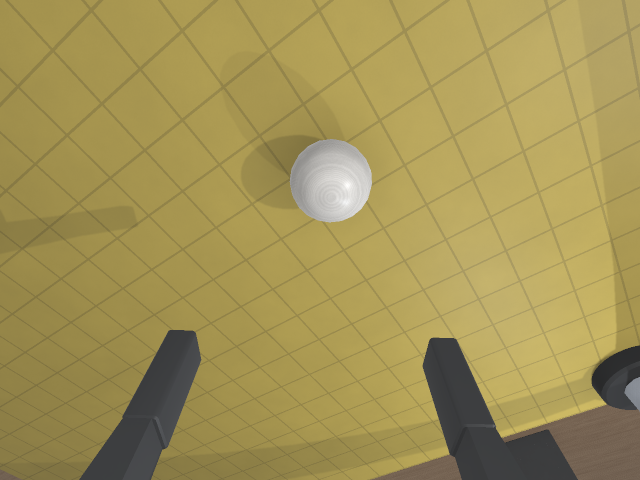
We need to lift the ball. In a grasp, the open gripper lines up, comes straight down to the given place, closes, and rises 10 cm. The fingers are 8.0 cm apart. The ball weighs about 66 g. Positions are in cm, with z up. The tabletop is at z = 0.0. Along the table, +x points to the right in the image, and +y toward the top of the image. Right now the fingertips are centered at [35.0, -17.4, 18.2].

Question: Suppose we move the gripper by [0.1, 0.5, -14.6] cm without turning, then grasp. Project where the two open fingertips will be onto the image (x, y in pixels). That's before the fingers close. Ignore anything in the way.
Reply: [263, 184] and [374, 187]

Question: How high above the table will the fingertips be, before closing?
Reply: 3.6 cm

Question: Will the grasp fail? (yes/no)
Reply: no
